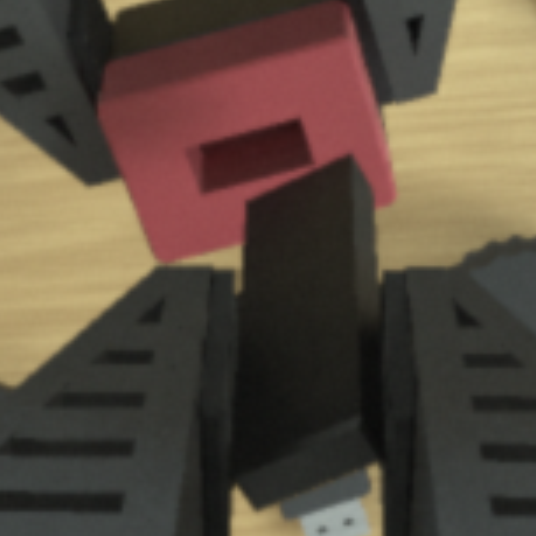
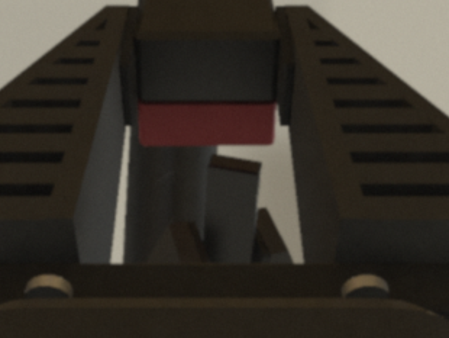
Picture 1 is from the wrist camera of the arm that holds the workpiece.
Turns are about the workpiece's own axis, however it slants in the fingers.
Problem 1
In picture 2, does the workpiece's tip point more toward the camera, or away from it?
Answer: Toward
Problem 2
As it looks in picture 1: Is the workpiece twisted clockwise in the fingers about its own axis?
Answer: No
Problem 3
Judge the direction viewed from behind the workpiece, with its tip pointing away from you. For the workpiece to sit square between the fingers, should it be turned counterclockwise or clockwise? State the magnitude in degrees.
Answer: Clockwise, 28.5°
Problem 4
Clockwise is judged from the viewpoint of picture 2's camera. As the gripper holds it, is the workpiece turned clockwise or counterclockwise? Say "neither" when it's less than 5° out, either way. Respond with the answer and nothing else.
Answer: Clockwise
